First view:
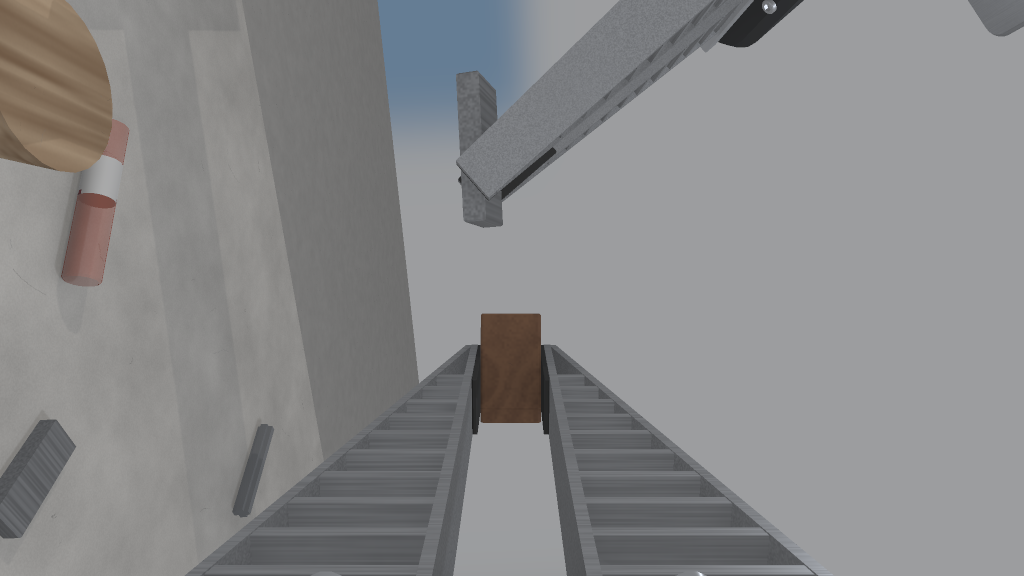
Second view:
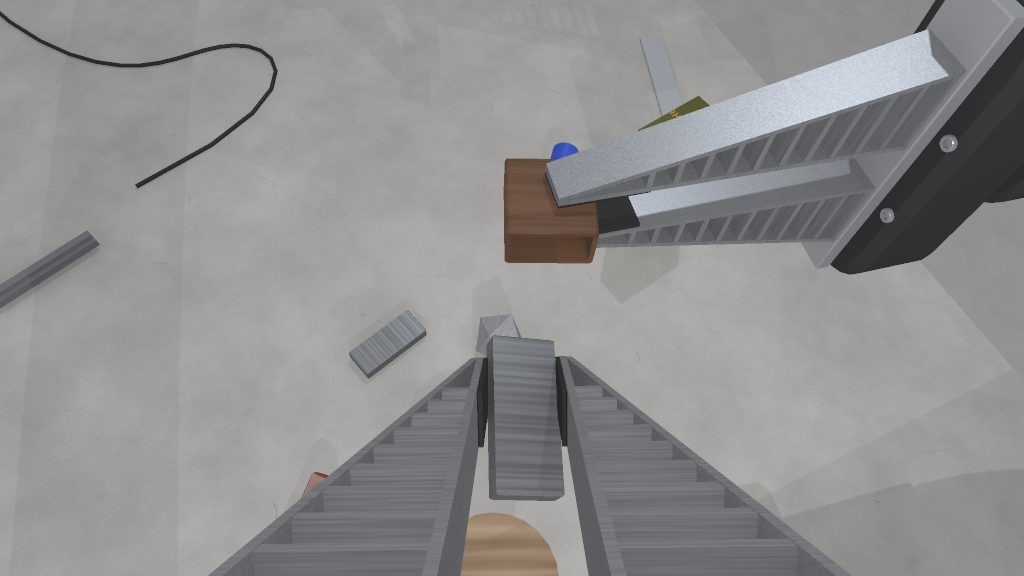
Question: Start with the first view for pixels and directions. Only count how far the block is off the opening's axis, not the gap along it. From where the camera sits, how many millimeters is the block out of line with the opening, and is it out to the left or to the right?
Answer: 7.5 mm, to the left

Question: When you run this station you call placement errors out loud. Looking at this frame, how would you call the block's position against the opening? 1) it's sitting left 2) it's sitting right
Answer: 1

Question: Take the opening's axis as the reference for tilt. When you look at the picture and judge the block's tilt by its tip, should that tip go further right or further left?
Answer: The tip should go further left.

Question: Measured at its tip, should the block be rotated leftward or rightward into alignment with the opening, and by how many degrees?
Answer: Leftward, 3°

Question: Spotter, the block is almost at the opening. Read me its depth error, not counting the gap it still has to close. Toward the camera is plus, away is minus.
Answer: -9.1 mm
